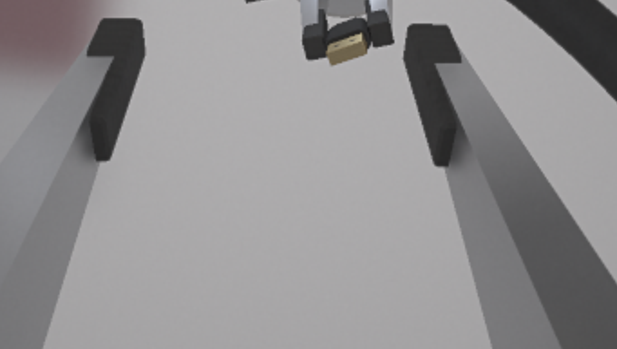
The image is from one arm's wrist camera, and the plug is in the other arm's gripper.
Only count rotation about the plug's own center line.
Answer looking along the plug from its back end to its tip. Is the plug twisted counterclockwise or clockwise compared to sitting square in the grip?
clockwise
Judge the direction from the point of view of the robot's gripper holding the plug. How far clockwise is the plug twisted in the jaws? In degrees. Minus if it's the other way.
8
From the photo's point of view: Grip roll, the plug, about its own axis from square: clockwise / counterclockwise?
counterclockwise
